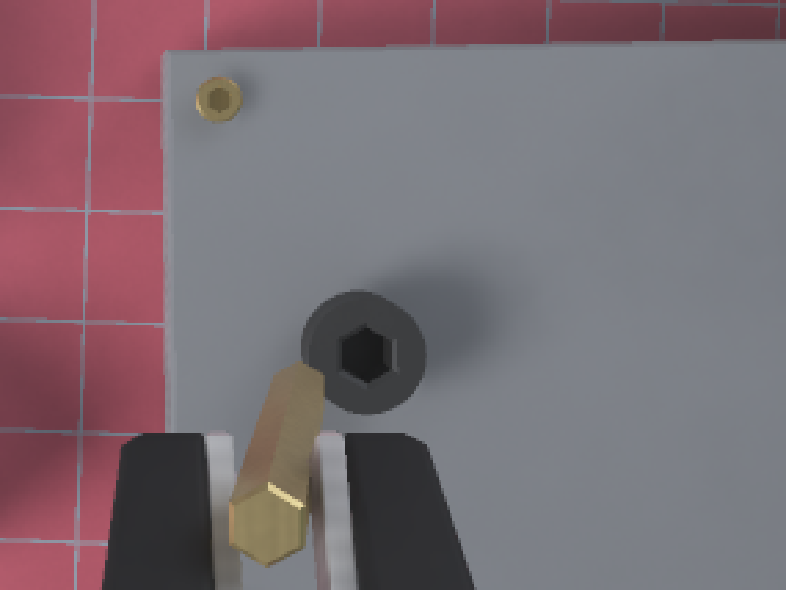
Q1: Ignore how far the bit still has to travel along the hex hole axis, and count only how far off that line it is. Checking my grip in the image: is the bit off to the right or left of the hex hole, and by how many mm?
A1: Left, 10 mm
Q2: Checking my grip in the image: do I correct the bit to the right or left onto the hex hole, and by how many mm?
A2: Right, 10 mm
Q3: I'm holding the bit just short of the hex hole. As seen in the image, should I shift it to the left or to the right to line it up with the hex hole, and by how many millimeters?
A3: To the right, 10 mm
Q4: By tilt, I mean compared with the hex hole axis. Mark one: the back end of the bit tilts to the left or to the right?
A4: left
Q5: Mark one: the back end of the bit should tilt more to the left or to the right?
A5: right
